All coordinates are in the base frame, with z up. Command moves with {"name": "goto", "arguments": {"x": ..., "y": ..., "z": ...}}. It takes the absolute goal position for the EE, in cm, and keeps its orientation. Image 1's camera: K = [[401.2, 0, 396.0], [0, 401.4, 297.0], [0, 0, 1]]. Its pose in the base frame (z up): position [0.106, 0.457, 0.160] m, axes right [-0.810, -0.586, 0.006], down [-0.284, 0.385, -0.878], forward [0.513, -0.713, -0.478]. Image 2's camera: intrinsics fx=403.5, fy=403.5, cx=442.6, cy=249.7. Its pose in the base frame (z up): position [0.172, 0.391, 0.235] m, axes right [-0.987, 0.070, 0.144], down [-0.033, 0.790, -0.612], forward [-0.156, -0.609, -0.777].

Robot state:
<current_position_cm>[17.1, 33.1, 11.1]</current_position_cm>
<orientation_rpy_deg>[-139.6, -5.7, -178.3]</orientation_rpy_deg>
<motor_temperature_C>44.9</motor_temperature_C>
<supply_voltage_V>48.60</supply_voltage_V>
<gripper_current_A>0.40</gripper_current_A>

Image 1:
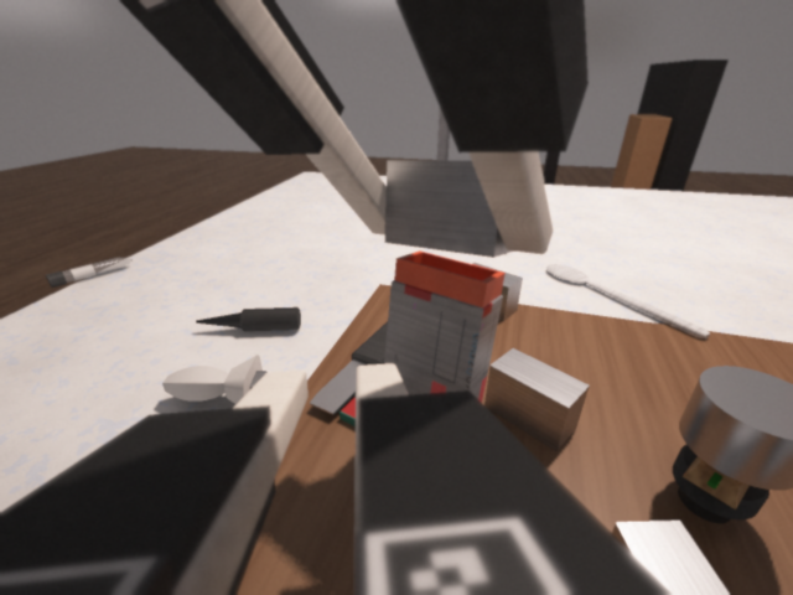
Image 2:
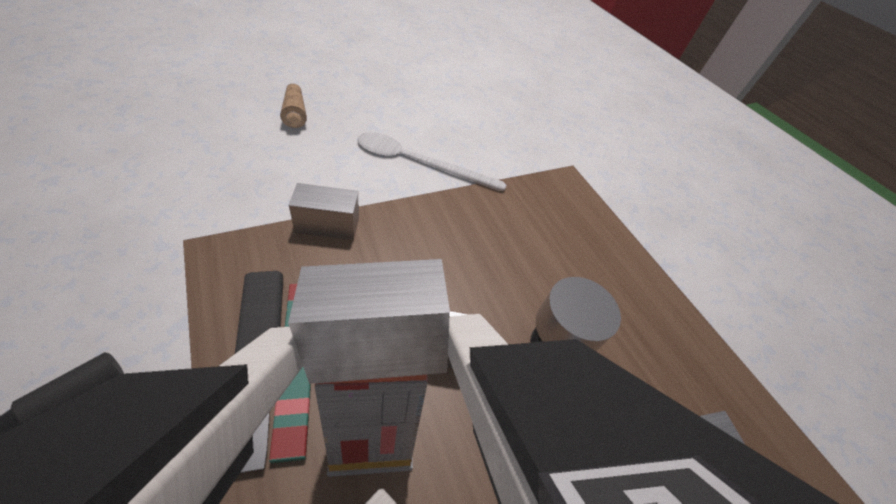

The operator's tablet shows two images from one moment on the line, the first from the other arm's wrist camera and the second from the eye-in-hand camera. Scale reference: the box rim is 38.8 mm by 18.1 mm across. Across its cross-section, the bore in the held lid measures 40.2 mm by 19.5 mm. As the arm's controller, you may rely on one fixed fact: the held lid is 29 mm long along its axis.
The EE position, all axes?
[17.1, 33.1, 11.1]
